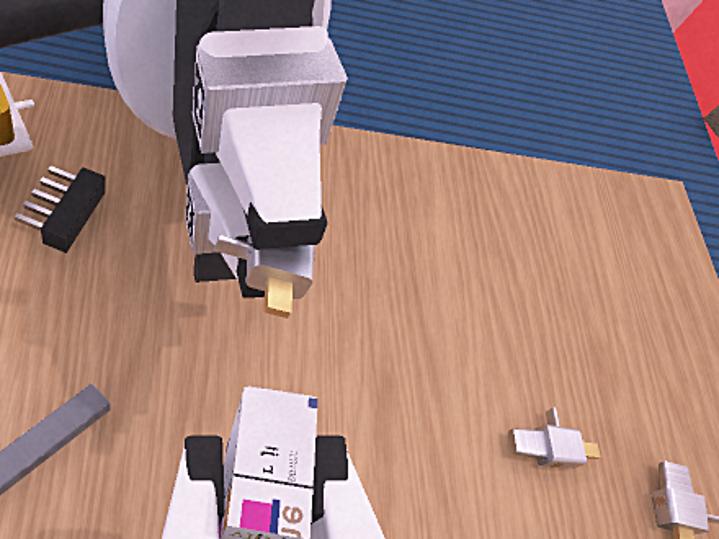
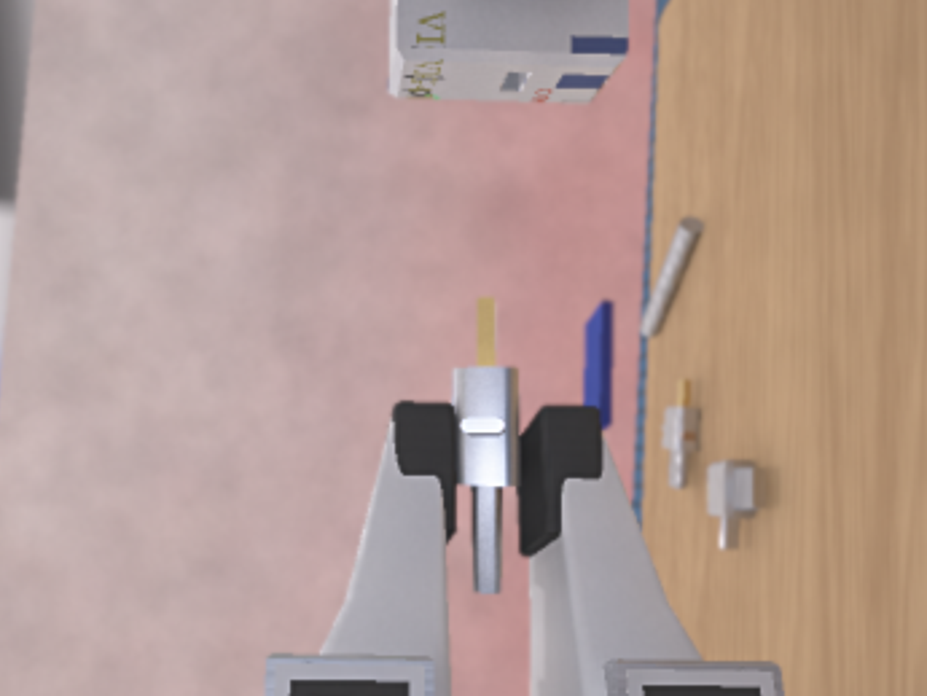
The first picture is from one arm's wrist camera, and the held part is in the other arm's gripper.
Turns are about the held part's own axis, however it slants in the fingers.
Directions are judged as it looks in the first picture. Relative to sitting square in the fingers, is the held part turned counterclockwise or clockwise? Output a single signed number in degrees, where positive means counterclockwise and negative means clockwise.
-12
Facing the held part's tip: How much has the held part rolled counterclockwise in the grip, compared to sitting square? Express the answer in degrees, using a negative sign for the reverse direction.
-12
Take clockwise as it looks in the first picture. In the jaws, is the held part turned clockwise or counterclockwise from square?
Clockwise
